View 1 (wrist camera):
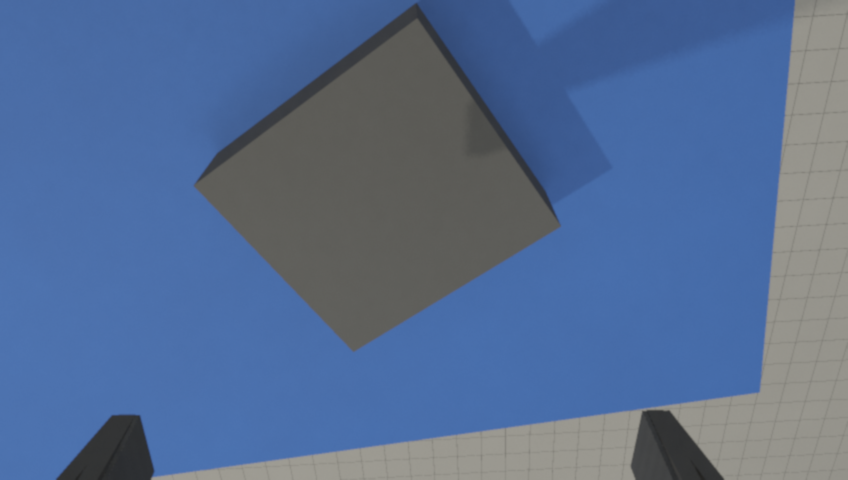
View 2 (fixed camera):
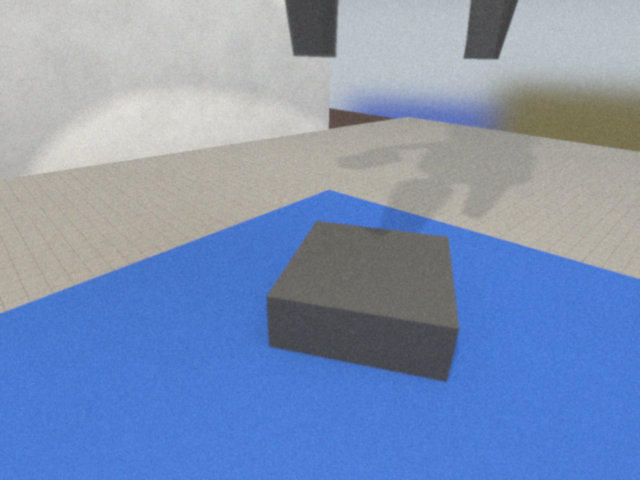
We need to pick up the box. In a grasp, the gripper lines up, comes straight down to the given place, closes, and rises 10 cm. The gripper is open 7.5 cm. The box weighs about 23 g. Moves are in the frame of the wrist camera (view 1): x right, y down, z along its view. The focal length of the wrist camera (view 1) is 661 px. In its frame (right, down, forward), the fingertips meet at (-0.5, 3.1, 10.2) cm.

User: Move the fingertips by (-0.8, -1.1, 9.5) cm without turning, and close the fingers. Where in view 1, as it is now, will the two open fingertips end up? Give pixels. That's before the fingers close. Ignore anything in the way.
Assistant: (256, 308) and (508, 307)

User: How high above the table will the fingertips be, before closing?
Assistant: 0.6 cm

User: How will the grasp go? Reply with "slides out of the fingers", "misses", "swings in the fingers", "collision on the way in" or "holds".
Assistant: slides out of the fingers
